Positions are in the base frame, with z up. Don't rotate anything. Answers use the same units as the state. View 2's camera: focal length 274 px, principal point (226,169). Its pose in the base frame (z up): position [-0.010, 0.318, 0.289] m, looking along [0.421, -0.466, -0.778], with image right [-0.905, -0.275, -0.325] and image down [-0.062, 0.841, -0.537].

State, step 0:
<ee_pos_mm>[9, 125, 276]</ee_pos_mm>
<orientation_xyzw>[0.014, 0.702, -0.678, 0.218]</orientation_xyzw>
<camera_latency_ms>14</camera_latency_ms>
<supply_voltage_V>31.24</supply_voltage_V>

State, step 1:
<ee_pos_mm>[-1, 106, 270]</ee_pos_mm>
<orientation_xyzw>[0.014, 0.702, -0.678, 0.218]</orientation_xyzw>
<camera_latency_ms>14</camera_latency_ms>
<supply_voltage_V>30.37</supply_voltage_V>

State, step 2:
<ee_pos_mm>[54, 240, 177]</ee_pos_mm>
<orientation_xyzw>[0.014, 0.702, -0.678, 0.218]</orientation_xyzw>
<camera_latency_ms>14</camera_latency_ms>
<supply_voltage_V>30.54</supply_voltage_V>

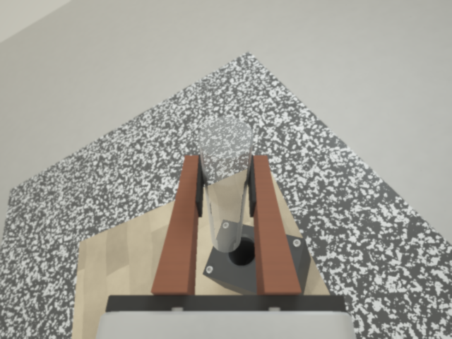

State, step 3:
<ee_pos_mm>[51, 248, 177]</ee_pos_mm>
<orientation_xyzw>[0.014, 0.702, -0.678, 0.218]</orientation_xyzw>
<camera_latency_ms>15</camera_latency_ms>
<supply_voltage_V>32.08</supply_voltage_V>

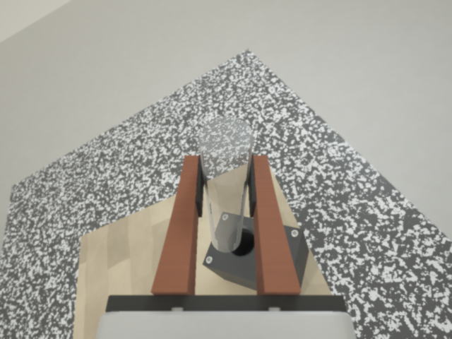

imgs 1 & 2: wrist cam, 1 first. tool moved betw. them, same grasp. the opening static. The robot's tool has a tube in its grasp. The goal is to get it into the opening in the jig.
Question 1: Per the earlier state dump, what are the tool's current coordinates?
[51, 248, 177]

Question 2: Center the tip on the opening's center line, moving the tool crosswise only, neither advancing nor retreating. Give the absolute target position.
[48, 241, 177]

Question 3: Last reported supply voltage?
32.08 V
